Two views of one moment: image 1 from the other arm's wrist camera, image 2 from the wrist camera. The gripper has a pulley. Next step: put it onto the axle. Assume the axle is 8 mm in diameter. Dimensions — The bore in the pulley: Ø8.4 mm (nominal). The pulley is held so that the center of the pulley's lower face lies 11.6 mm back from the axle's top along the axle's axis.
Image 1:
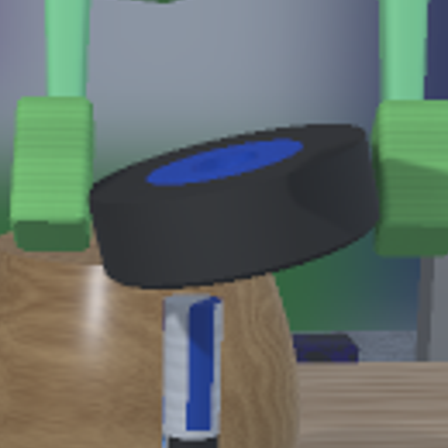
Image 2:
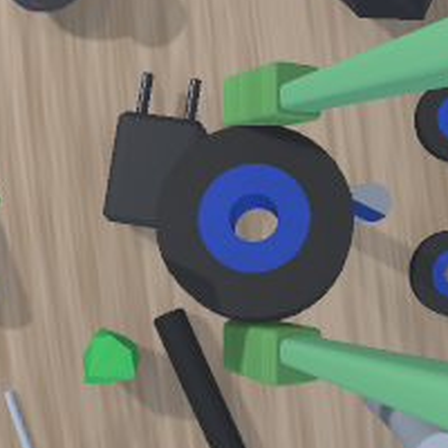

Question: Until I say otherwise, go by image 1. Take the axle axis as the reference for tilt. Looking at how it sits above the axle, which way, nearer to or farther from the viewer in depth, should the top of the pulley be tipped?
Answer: Away from the viewer

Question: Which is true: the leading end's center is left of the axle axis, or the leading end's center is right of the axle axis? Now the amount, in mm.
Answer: 6.1 mm right

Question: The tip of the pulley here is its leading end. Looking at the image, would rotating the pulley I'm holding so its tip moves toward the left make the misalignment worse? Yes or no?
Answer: No

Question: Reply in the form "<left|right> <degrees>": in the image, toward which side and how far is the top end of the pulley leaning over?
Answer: left 13

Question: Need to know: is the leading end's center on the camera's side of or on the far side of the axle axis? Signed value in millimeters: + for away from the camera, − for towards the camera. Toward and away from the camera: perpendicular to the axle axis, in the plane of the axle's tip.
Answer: -22.7

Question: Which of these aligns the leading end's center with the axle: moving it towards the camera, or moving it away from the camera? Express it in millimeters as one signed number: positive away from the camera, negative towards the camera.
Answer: 22.7
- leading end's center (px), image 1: [241, 245]
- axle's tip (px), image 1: [193, 299]
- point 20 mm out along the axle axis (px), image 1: [196, 154]
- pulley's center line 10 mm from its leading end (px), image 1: [225, 166]
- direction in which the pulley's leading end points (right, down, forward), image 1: [0.23, 0.94, 0.27]
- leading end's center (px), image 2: [257, 230]
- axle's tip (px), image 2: [371, 201]
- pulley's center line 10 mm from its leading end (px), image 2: [254, 218]
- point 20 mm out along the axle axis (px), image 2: [388, 198]
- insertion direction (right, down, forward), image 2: [0.05, 0.00, 1.00]
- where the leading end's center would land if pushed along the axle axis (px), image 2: [258, 230]
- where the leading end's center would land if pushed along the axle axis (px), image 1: [239, 338]

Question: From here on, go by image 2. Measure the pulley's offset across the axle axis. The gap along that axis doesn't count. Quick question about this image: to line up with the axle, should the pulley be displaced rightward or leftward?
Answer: It should be displaced rightward.

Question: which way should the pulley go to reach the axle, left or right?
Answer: right

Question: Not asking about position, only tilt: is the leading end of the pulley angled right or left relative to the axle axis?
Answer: right

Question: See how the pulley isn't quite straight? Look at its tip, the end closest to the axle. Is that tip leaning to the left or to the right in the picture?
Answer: Right
